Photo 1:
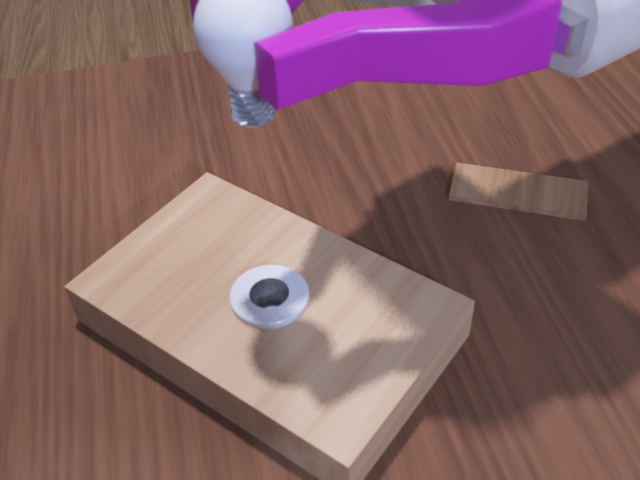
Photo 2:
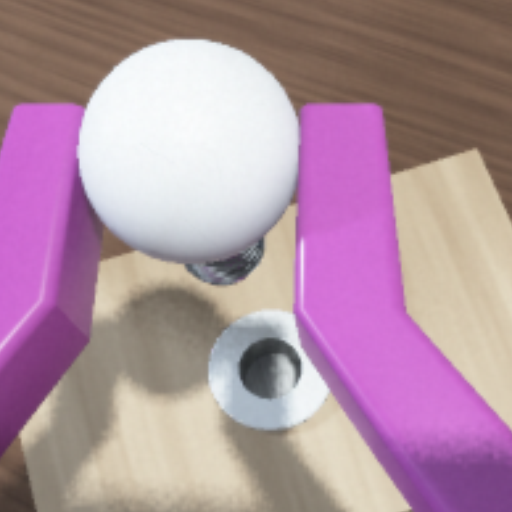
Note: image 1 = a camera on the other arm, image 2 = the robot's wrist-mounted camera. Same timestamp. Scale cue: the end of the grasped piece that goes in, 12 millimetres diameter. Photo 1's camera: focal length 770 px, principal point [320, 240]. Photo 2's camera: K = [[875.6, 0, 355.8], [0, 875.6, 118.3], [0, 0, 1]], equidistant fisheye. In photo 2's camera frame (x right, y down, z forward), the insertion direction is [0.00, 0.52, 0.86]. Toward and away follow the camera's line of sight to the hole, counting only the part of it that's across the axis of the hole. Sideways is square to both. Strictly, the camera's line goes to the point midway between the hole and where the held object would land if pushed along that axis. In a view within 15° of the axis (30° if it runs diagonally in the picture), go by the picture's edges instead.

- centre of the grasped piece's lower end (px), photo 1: [253, 115]
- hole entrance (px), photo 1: [269, 292]
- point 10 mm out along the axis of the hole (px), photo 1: [266, 272]
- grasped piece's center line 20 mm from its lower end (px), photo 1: [246, 50]
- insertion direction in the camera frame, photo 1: [0.04, 0.71, 0.71]
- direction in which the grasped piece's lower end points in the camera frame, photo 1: [0.03, 0.71, 0.71]
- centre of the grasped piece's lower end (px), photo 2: [223, 246]
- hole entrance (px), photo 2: [270, 368]
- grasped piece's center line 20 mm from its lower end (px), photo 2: [199, 179]
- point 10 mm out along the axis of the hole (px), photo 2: [265, 355]
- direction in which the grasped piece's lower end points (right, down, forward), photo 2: [0.00, 0.51, 0.86]
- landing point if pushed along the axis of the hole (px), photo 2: [269, 377]
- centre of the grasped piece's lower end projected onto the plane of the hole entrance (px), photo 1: [274, 290]

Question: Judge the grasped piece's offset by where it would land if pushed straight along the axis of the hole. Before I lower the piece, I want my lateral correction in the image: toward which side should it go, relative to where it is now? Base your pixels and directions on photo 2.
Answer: The right.

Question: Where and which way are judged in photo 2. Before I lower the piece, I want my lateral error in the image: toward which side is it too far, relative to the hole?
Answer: The left.

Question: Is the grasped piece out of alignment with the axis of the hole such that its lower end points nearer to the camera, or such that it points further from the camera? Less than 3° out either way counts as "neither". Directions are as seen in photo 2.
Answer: neither

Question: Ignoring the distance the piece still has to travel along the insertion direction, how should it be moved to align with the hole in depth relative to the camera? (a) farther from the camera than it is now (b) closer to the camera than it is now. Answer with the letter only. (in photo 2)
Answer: a

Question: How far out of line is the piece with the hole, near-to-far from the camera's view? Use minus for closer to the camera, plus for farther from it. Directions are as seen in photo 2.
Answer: -2 mm
